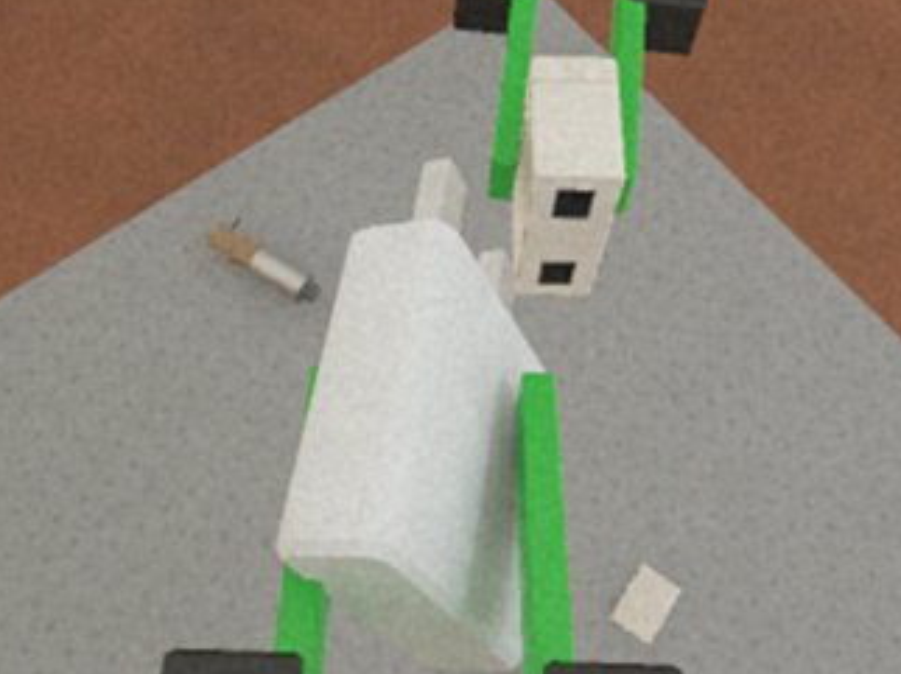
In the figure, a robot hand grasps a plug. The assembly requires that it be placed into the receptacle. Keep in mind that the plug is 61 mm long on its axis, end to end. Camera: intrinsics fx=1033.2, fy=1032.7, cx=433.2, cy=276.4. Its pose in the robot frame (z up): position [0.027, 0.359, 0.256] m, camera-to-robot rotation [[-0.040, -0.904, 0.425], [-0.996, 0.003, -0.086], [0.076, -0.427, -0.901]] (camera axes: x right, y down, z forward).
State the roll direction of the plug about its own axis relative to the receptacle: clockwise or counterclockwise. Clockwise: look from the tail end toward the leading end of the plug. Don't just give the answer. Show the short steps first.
Across its leading end, its midline runs from (462, 219) to (486, 216)
Matched to the receptacle, that would run from (461, 216) to (487, 219)
So it's rolled about 25° counterclockwise
Answer: counterclockwise

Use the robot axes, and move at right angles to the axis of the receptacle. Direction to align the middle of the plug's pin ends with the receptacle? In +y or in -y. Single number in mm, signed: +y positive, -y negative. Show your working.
Move right ≈ 14.2 mm, along [-0.06, -0.99, 0.16]
Move away from the camera ≈ 16.5 mm, along [-0.08, -0.15, -0.98]
y: 14.2 × -0.99 + 16.5 × -0.15 = -16.5 mm
Answer: -16.5

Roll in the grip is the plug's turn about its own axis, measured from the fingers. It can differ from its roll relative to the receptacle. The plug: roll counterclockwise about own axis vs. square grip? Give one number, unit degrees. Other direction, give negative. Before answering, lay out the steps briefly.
Across its leading end, its midline runs from (462, 219) to (486, 216)
Square in the fingers, that would run from (461, 216) to (487, 219)
So it's rolled about 24° counterclockwise
Answer: +24

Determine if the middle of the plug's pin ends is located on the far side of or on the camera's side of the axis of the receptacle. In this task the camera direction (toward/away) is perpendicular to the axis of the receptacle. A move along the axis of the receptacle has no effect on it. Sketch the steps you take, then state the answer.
Leading end at (474, 218), receptacle at (564, 240)
Gap along the axis ≈ 5.7 mm
Pushed straight in, it lands at (474, 186)
Its miss has a component of 55.7 px towards the camera
Scale that way ≈ 3.38 px/mm
Offset = 55.7 / 3.38 = 16.5 mm
Answer: camera's side

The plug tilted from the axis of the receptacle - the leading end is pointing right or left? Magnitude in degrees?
7 deg right

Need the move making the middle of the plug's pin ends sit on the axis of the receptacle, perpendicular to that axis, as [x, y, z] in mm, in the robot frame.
[-2.2, -16.5, -14.0]

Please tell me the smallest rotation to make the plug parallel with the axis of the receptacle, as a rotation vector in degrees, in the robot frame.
[0, -4, 7]

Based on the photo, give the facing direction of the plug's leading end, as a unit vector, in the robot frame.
[0.97, -0.20, -0.14]

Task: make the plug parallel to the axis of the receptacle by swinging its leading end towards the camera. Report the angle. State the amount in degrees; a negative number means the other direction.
+5

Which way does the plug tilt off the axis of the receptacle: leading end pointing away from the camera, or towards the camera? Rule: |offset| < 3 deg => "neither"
away

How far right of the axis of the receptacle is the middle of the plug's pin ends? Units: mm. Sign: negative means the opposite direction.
-14.2

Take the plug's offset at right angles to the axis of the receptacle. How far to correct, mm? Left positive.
-14.2 mm
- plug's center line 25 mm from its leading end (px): (450, 360)
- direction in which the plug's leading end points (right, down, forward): [0.15, -0.82, 0.56]
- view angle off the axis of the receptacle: 59 deg
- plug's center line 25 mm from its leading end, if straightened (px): (472, 369)
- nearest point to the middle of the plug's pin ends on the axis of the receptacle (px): (565, 270)
